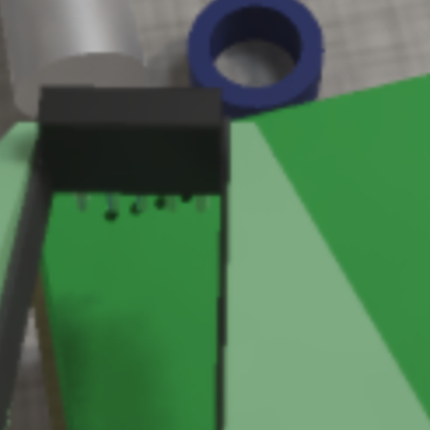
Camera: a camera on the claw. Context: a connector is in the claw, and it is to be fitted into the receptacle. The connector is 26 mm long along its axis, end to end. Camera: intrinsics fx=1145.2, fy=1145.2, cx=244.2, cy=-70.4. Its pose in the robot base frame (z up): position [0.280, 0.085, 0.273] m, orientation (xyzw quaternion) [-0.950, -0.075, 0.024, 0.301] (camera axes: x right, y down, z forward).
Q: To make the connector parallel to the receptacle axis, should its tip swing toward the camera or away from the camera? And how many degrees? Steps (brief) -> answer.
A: If it were straight, the connector would be seen about 22° from end-on
It's seen about 22° from end-on
Its top leans 22 - 22 = 0°
Answer: 0°

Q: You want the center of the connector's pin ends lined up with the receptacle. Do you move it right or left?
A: Right

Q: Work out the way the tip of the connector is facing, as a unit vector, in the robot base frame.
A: [-0.02, -0.01, -1.00]

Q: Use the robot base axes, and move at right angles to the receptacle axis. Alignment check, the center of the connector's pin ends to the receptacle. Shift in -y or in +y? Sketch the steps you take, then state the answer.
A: Move right ≈ 2.3 mm, along [0.93, 0.36, 0.00]
Move away from the camera ≈ 7.4 mm, along [-0.36, 0.93, 0.00]
y: 2.3 × 0.36 + 7.4 × 0.93 = 7.7 mm
Answer: +y

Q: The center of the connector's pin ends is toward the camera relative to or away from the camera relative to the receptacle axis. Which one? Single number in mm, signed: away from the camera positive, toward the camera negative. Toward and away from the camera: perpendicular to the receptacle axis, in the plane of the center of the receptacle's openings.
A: -7.4

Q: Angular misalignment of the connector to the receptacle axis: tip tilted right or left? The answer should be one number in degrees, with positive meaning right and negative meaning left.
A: -2

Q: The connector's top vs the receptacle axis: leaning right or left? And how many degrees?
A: 2° right

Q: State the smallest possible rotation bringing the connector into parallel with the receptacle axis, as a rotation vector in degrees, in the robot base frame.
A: [1, -1, 0]

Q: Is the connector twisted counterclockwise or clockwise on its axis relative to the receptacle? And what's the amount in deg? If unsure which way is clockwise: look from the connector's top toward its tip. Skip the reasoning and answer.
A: 15° clockwise

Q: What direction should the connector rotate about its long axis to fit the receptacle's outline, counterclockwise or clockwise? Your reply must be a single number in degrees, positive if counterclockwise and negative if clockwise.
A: 15

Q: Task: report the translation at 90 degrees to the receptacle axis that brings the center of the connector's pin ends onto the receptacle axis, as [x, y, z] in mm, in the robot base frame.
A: [-0.5, 7.8, 0.0]

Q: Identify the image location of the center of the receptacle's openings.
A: (160, 202)

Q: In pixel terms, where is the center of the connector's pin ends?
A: (142, 206)

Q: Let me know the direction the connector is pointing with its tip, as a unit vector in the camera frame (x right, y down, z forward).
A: [-0.03, 0.58, 0.81]

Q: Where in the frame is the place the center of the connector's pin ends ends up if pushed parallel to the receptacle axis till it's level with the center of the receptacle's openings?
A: (152, 258)
